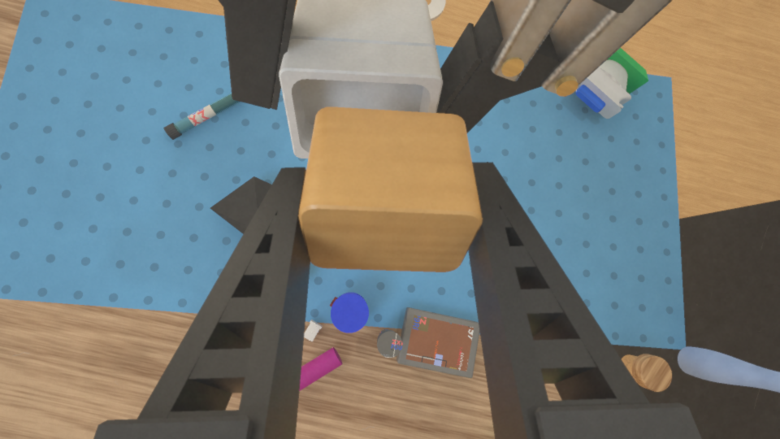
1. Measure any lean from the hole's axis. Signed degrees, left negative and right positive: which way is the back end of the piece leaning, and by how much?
-2°
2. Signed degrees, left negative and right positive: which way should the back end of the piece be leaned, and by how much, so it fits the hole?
+2°
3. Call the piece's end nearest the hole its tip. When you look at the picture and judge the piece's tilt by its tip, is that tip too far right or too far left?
The tip is too far right.
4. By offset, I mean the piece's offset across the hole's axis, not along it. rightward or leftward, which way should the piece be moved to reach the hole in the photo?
leftward
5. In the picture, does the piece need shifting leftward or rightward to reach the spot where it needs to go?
It needs shifting leftward.
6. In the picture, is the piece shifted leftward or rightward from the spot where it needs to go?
It's shifted rightward.
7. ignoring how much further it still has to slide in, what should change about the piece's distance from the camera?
make it farther
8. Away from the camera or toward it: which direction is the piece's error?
Toward the camera.
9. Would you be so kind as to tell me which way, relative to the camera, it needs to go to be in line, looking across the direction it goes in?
Away from the camera
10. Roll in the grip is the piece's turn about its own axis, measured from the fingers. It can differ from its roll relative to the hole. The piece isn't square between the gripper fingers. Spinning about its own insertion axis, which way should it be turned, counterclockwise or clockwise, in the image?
counterclockwise
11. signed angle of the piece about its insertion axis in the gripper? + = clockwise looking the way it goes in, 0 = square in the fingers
+5°
